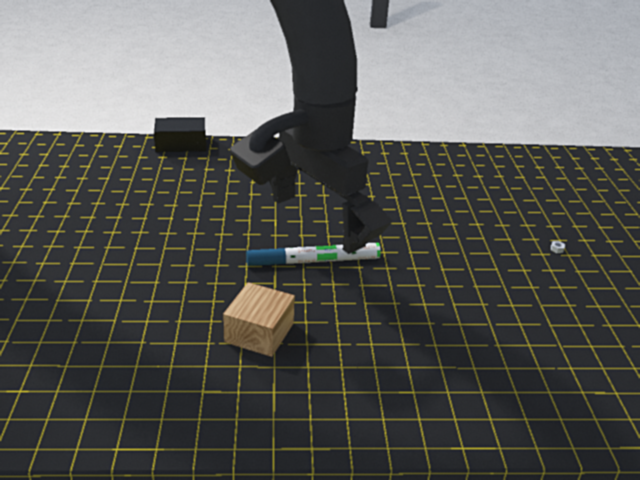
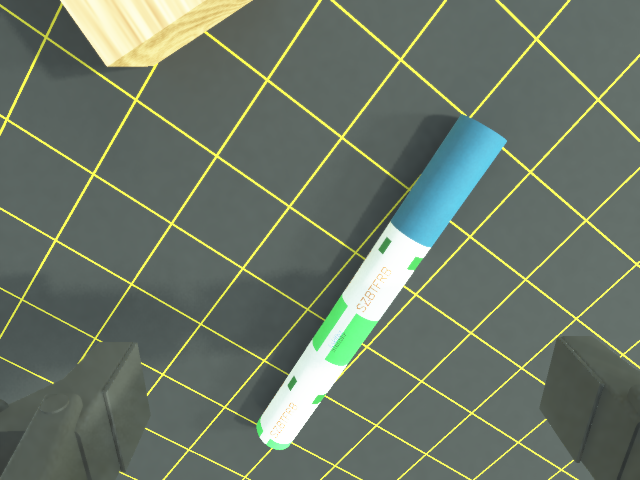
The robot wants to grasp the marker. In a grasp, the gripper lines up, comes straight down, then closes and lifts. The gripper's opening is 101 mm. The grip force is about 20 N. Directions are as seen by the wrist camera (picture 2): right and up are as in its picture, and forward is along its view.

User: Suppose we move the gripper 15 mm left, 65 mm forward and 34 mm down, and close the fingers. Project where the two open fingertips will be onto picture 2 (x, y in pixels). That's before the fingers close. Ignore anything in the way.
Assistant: (172, 412) and (424, 407)

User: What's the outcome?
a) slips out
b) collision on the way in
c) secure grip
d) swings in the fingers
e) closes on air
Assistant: c

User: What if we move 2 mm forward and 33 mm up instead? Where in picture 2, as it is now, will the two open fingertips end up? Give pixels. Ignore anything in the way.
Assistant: (148, 244) and (542, 242)

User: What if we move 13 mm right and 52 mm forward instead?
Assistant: (236, 334) and (508, 330)
